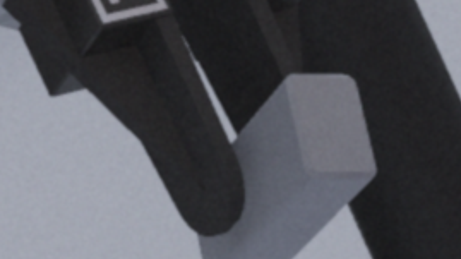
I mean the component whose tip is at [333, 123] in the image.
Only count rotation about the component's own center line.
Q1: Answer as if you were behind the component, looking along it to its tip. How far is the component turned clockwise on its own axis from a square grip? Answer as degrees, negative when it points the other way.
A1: -15.0
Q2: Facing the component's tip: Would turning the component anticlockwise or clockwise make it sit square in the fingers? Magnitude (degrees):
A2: anticlockwise, 15.0°
